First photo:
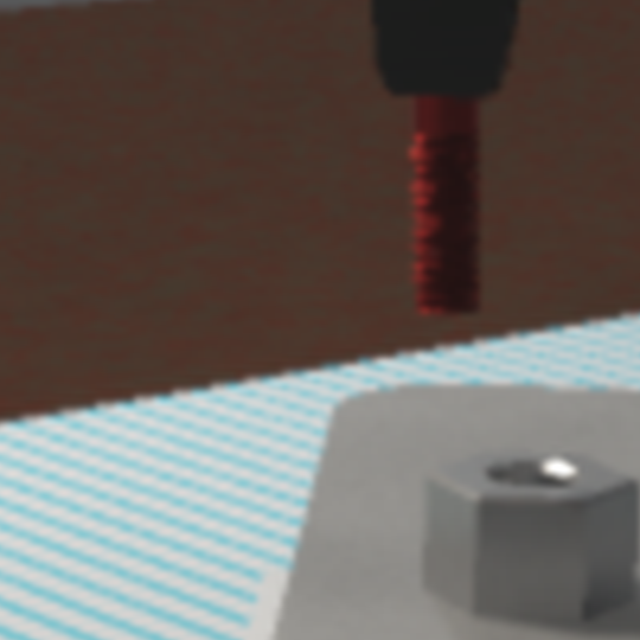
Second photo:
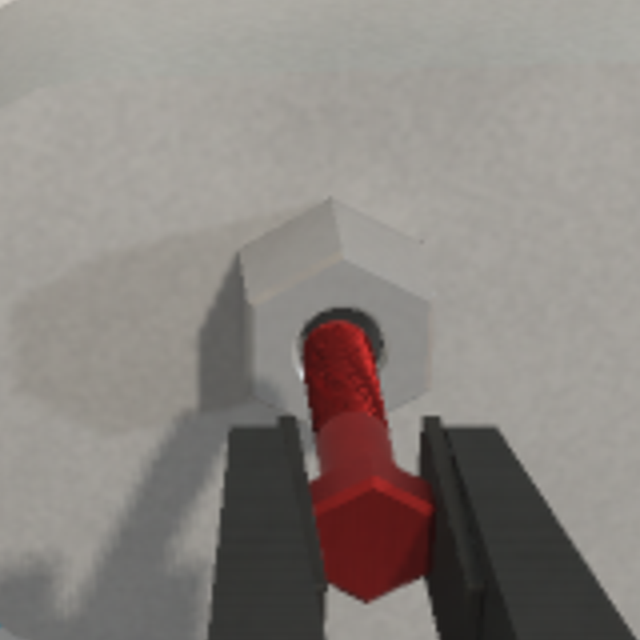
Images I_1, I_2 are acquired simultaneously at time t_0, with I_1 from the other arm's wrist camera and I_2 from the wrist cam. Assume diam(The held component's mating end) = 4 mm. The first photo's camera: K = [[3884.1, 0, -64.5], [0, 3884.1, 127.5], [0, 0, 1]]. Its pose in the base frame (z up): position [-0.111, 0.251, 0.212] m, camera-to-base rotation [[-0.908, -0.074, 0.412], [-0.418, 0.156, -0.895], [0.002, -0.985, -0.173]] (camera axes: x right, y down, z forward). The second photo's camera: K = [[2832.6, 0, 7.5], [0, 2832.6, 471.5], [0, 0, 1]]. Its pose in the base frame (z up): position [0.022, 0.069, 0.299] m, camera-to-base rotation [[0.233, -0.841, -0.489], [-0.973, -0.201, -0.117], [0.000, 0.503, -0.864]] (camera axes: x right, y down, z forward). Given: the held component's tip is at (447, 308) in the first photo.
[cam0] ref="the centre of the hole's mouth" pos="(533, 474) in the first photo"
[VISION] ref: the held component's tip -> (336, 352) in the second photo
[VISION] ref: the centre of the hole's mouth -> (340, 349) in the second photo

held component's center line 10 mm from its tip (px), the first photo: (446, 142)
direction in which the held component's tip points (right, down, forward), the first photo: [0.03, 0.98, 0.19]
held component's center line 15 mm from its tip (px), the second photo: (360, 483)
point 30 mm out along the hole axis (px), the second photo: (401, 629)
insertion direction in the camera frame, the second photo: [0.00, -0.50, 0.86]
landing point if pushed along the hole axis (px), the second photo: (318, 269)
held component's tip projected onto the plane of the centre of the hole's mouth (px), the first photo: (443, 476)
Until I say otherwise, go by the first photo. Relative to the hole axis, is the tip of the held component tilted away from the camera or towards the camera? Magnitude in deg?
1° away
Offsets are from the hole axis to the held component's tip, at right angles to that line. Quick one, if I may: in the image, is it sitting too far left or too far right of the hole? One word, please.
left
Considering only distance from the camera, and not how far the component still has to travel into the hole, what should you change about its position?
Move it farther from the camera
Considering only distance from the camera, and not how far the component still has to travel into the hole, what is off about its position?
It is too close to the camera
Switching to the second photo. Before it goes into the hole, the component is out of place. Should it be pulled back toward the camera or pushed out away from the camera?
Pushed out
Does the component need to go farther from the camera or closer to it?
Farther from the camera, by 5.4 mm.
